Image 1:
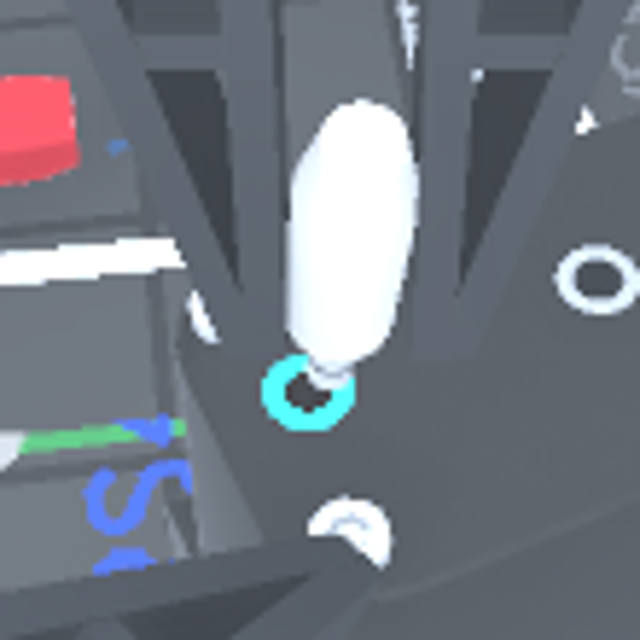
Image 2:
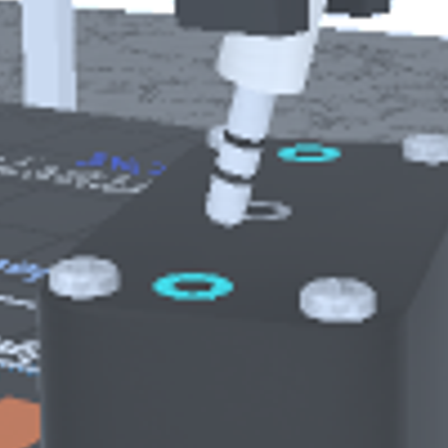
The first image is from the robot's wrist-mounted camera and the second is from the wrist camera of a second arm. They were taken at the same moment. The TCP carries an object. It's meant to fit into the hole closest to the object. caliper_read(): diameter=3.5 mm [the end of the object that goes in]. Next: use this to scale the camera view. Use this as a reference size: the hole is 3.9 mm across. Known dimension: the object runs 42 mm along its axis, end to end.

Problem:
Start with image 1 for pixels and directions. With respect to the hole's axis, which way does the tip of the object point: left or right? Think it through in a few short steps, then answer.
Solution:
Tip at [329, 370]
30 mm back along its center line: [351, 223]
If it were straight, that would be at [325, 110]
The difference has a component of 22.5 px right
At about 15.92 px/mm, that's 22.5 / 15.92 = 1.4 mm
Its back end leans asin(1.4 / 30) = 3° that way, so its tip points left
Final answer: Left
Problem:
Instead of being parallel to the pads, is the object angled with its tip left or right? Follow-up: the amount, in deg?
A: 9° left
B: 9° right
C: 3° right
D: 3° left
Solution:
D
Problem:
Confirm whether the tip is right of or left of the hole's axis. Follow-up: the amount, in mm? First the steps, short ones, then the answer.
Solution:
Tip at [329, 370], hole at [308, 391]
Gap along the axis ≈ 6.3 mm
Pushed straight in, it lands at [330, 415]
Its miss has a component of 21.0 px right
Scale that way ≈ 12.76 px/mm
Offset = 21.0 / 12.76 = 1.6 mm
Final answer: 1.6 mm right
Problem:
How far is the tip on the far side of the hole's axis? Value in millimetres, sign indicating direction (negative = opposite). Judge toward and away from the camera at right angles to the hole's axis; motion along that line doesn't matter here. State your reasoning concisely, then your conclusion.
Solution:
Image 1: tip at [329, 370], hole at [308, 391]
Image 2: tip at [222, 219], hole at [192, 286]
Let g be the gap along the axis, d the offset away from image 1's camera, and s the offset to the right in image 1
s ≈ 1.6 mm
In image 1 it looks 1.5 mm out along the axis: 0.54 g + 0.84 d - 0.01 s = 1.5
In image 2 it looks 6.0 mm out along the axis: 0.95 g + 0.19 d + 0.24 s = 6.0
Solving: g = 6.4 mm, d = -2.3 mm
Final answer: -2.3
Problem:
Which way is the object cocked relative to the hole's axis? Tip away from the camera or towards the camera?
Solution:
Away
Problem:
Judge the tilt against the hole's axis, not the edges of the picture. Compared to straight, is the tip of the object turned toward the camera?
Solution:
No
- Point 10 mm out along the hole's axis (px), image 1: [306, 318]
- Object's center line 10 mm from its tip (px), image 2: [249, 118]
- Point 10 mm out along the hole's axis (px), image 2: [190, 179]
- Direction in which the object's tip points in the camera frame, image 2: [-0.19, 0.93, 0.31]
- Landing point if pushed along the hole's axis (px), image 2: [223, 286]
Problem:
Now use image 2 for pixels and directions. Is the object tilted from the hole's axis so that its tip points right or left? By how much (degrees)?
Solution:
14° left
